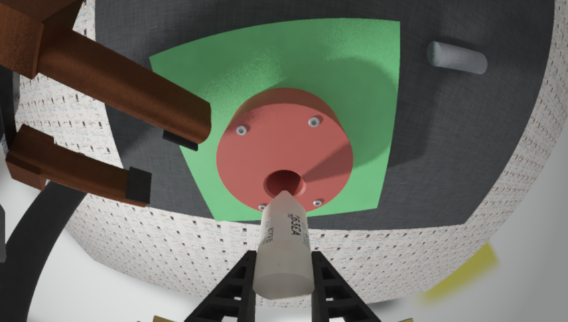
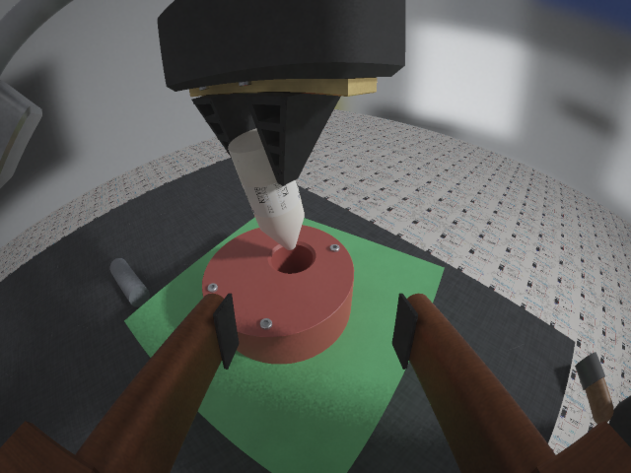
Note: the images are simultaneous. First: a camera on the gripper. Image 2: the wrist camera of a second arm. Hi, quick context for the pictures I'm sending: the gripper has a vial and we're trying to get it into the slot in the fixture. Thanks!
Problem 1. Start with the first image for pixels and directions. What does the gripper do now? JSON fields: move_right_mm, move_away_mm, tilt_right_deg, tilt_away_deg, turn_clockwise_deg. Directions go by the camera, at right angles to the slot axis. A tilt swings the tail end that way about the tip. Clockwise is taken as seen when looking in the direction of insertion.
{"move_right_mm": 0.0, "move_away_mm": -0.1, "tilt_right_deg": 0, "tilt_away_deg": 10, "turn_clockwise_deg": 0}
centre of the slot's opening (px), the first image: (284, 186)
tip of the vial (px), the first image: (284, 194)
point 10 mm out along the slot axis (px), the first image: (284, 195)
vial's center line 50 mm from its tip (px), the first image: (284, 246)
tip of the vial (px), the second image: (290, 246)
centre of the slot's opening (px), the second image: (291, 256)
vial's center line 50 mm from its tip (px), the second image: (269, 183)
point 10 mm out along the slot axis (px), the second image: (290, 245)
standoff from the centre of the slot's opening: 9.0 mm
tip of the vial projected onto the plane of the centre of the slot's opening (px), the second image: (291, 256)
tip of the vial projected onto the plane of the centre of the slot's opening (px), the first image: (284, 186)
